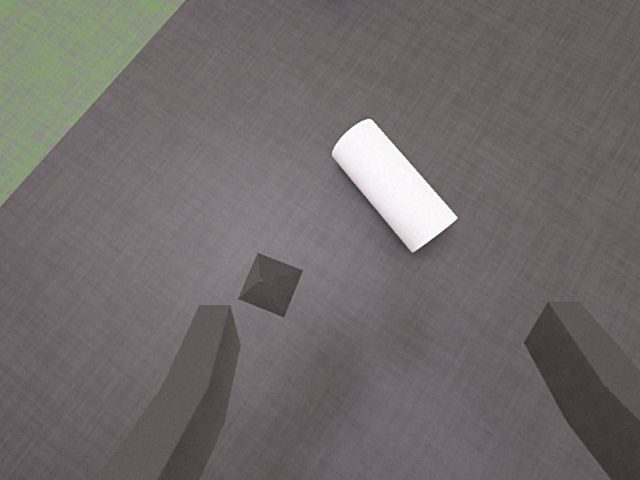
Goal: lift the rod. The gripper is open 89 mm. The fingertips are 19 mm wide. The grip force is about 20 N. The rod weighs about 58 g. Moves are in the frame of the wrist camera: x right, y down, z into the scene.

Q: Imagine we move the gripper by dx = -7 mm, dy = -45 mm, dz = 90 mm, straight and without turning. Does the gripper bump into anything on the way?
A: Yes.

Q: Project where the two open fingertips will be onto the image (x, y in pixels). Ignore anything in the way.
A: (262, 206) and (421, 204)
